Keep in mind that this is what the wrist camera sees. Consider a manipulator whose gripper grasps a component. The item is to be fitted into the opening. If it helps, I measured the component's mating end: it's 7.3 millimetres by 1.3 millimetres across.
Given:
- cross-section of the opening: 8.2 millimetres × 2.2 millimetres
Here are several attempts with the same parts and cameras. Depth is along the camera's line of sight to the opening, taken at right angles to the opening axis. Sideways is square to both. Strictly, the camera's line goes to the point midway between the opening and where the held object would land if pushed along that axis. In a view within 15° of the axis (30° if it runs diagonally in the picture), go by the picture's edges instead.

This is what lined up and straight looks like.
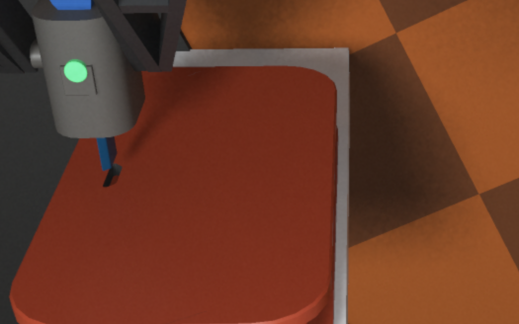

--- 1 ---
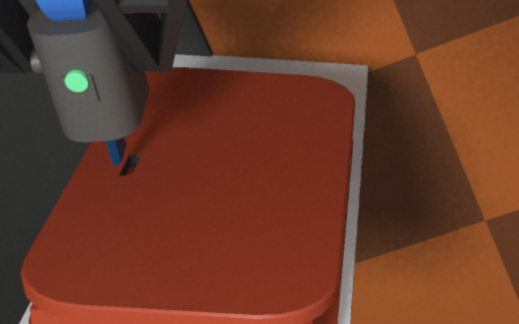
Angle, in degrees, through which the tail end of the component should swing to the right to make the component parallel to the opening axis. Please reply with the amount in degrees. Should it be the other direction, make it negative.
9

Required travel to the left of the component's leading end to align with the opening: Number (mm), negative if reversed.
-2

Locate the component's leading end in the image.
[120, 153]

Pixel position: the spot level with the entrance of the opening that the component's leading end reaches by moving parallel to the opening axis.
[121, 165]

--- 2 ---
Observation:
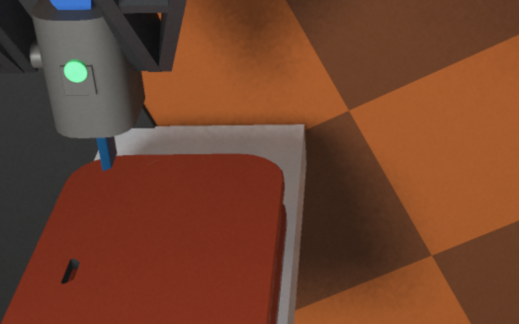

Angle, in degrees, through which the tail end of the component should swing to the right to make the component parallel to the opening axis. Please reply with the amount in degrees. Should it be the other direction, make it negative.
0

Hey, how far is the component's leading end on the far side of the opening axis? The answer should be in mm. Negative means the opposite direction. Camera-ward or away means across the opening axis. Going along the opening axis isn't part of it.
-7

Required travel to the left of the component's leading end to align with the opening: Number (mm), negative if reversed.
11

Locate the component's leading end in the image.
[110, 160]

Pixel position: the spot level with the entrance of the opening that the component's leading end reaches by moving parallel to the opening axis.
[132, 281]

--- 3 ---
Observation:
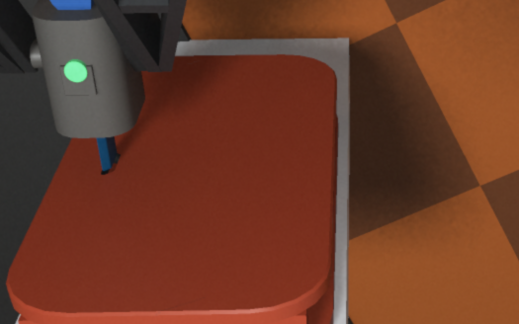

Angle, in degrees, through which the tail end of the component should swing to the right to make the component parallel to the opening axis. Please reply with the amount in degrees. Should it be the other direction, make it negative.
0

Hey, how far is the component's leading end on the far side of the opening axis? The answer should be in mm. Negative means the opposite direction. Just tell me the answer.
0

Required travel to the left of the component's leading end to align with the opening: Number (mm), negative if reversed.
0

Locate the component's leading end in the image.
[110, 160]

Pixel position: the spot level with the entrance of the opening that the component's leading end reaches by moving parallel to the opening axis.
[111, 162]

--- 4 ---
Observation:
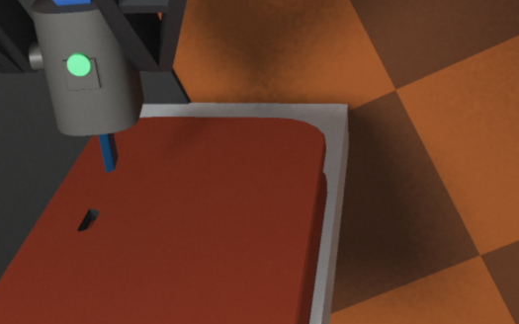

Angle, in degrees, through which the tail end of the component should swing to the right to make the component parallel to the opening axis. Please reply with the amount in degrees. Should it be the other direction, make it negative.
2

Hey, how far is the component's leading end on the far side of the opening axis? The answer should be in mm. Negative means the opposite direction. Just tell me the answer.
3

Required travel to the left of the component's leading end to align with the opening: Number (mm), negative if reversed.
5

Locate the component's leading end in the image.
[112, 163]

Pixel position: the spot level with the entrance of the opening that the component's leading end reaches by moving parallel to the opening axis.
[119, 207]
